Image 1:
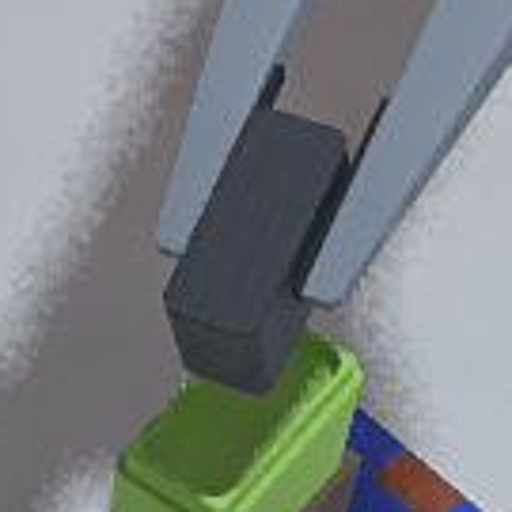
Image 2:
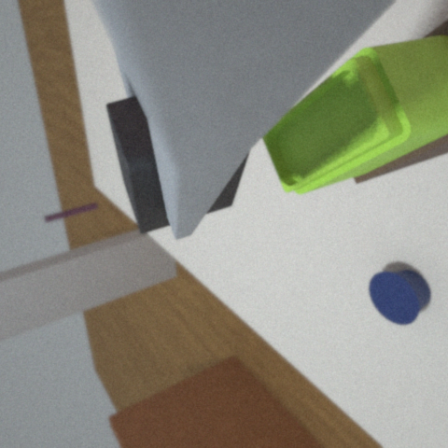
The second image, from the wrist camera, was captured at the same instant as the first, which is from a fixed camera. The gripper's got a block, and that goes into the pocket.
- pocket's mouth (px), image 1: [242, 403]
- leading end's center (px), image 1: [268, 286]
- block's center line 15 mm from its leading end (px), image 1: [261, 252]
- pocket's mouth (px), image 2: [313, 135]
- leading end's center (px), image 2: [228, 147]
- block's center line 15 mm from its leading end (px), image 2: [174, 163]
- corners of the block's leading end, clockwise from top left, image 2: [225, 64], [257, 132], [231, 209], [209, 157]
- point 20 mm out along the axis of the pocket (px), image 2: [260, 149]
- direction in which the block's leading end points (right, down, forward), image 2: [0.95, -0.30, 0.11]
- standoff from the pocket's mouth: 32.4 mm
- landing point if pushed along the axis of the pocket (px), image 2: [320, 124]
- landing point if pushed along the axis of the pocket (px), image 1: [249, 385]

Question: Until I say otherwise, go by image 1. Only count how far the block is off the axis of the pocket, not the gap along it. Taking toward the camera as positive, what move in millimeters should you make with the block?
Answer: 4.3 mm

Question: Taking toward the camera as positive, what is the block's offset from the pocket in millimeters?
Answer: -4.3 mm

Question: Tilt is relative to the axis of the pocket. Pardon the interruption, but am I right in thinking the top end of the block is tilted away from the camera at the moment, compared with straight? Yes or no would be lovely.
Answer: No

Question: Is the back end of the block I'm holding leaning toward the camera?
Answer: Yes.

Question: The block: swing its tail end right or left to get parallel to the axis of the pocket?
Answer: right

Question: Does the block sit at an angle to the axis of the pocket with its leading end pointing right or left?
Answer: right

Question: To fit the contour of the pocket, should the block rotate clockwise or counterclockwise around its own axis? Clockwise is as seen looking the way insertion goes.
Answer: clockwise

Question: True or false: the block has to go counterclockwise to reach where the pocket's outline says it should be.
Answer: False.

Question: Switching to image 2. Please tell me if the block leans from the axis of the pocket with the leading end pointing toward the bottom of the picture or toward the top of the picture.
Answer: up
